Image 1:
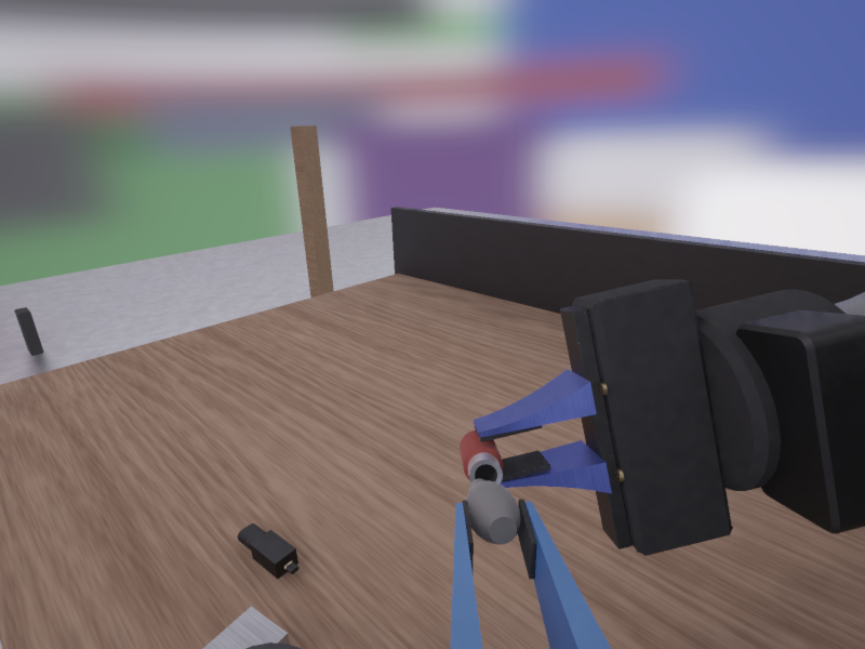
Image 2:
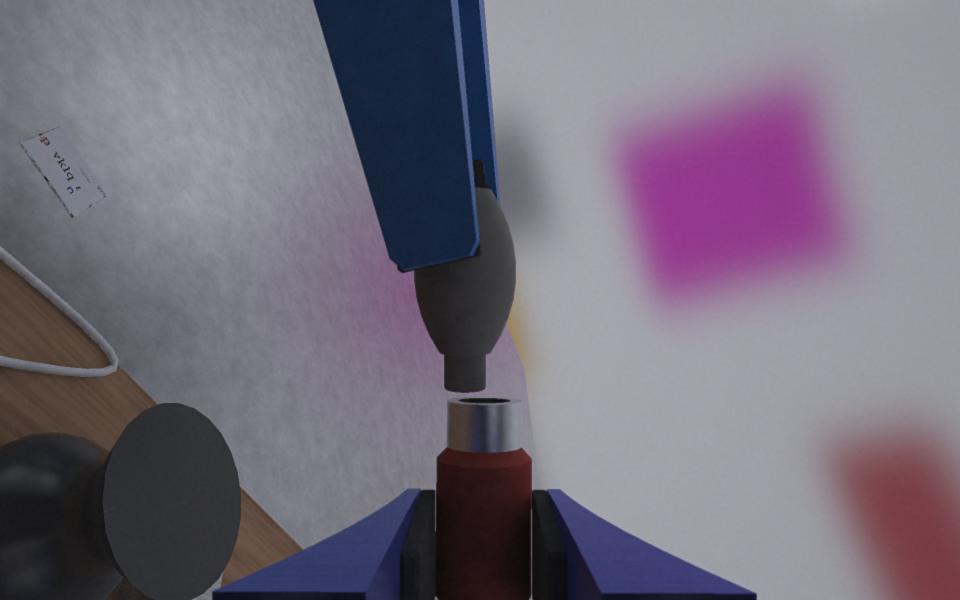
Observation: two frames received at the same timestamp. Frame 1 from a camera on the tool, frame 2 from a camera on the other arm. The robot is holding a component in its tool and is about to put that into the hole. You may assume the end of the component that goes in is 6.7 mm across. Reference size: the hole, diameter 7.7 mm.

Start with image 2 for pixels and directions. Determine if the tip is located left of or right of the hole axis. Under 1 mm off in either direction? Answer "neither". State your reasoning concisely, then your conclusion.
Tip at (465, 388), hole at (484, 400)
Gap along the axis ≈ 1.5 mm
Pushed straight in, it lands at (464, 398)
Its miss has a component of 19.5 px left
Scale that way ≈ 6.36 px/mm
Offset = 19.5 / 6.36 = 3.1 mm
Answer: left
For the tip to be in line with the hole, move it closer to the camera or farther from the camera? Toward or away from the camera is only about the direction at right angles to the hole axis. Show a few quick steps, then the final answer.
Image 2: tip at (465, 388), hole at (484, 400)
Image 1: tip at (478, 487), hole at (486, 475)
Let g be the gap along the axis, d the offset away from image 2's camera, and s the offset to the right in image 2
s ≈ -3.1 mm
In image 2 it looks 1.9 mm out along the axis: 0.99 g + 0.11 d = 1.9
In image 1 it looks -3.7 mm across the axis (right is positive): -1.0 d + 0.06 s = -3.7
Solving: g = 1.5 mm, d = 3.5 mm
Answer: closer
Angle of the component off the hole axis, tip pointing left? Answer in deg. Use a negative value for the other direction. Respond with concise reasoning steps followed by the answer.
Tip at (465, 388)
10 mm back along its center line: (465, 326)
If it were straight, that would be at (465, 326)
The difference has a component of 0.3 px left
At about 6.24 px/mm, that's 0.3 / 6.24 = 0.0 mm
Its tail end leans asin(0.0 / 10) = 0° that way
Answer: 0
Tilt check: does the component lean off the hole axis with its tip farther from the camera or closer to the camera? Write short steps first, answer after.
If it were straight, the component would be seen about 85° from end-on
It's seen about 78° from end-on
Its tail end leans 85 - 78 = 7° closer to the camera, so its tip points farther from the camera
Answer: farther
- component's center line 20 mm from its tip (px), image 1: (493, 513)
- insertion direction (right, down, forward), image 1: [0.00, -0.11, 0.99]
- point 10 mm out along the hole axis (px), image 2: (484, 335)
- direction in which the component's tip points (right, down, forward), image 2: [0.00, 1.00, 0.06]
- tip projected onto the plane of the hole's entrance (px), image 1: (478, 485)
